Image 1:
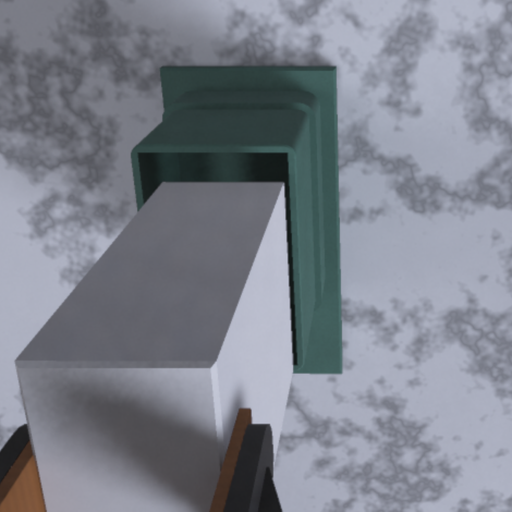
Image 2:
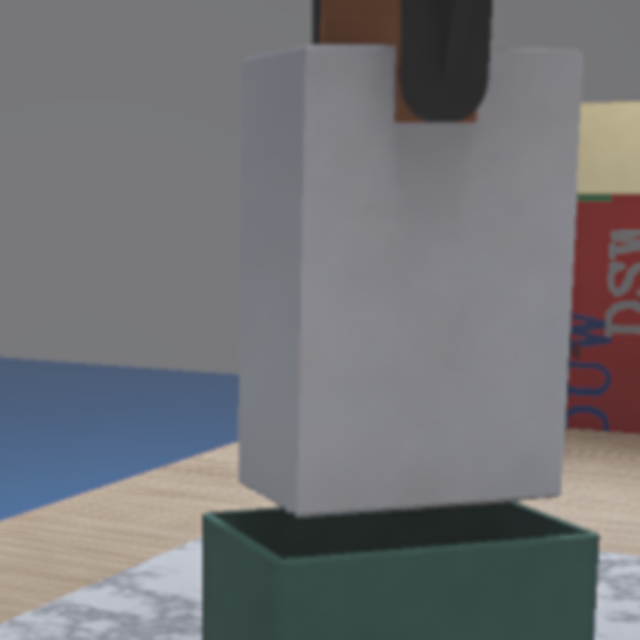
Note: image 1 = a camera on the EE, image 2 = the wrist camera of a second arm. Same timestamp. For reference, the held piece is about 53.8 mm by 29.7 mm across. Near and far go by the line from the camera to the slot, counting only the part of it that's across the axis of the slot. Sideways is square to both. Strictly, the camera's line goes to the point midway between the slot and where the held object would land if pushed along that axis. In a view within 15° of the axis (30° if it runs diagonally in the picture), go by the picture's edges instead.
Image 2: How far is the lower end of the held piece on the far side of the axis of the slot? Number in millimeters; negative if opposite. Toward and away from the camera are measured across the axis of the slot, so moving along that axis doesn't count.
4
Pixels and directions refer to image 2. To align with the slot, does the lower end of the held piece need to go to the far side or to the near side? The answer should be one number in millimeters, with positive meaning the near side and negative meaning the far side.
4
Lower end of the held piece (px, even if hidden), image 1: (231, 279)
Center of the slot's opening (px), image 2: (394, 522)
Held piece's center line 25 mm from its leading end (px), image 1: (211, 328)
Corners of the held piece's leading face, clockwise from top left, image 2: (242, 485), (479, 469), (555, 498), (299, 516)
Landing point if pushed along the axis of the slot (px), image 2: (394, 518)
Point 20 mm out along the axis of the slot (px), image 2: (396, 420)
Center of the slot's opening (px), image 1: (221, 264)
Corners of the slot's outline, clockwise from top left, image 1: (137, 152), (287, 152), (297, 365), (162, 365)
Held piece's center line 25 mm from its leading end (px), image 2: (399, 363)
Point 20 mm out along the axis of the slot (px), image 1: (205, 299)
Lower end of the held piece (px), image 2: (395, 491)
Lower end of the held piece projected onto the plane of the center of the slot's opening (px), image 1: (235, 271)
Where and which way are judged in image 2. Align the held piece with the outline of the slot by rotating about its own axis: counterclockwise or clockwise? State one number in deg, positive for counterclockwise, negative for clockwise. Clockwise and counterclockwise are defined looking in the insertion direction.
0
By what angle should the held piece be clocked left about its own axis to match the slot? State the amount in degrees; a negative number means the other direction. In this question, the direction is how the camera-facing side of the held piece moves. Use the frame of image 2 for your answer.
0
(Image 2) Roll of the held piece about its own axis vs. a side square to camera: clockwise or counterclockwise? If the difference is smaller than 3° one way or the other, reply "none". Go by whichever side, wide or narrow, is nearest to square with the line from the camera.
Counterclockwise
